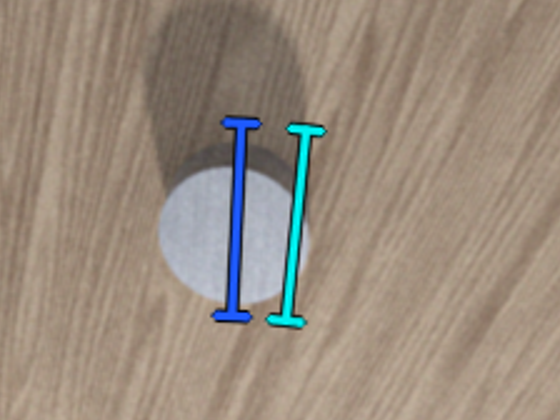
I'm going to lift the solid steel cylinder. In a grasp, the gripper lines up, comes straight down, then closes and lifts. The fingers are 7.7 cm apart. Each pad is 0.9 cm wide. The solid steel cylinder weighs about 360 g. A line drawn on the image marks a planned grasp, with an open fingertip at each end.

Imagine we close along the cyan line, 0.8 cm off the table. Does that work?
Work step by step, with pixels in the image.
Open fingertips: [286, 320] and [306, 129]
Way in: clear.
The fingers overlap it by 1.4 cm from their tips.
They meet a corner or a slope.
That's too steep for friction to hold.
Answer: No.
